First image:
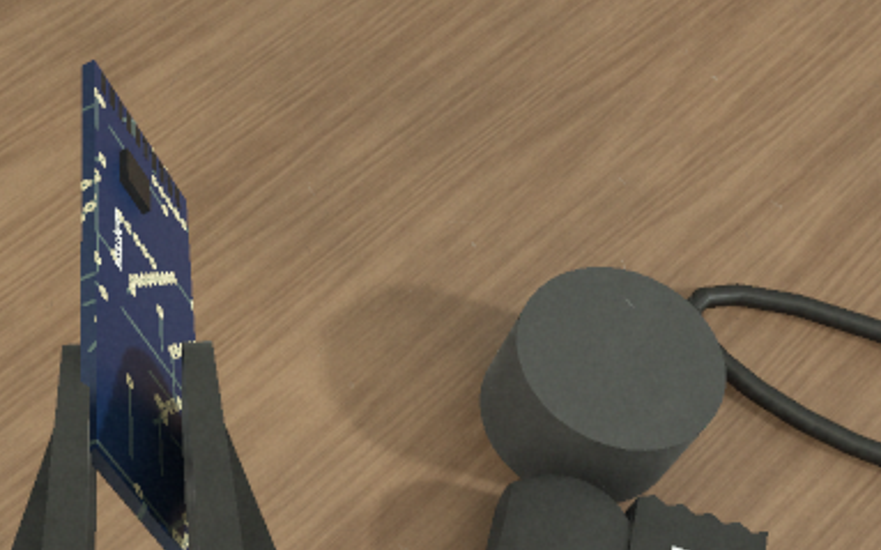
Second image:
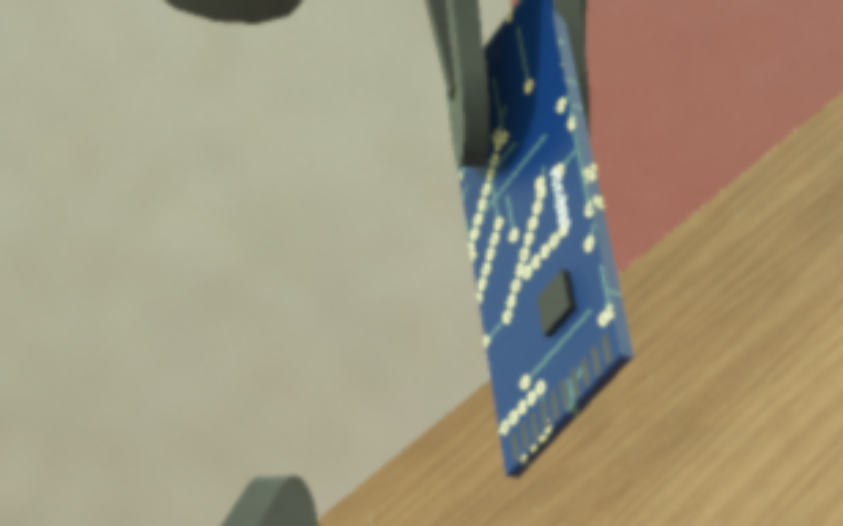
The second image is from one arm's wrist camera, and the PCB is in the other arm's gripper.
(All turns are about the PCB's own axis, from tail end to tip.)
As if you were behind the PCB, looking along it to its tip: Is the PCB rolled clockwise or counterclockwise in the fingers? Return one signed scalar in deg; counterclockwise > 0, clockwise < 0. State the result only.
27

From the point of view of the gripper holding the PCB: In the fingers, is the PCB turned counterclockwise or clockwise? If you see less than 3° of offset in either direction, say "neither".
Counterclockwise
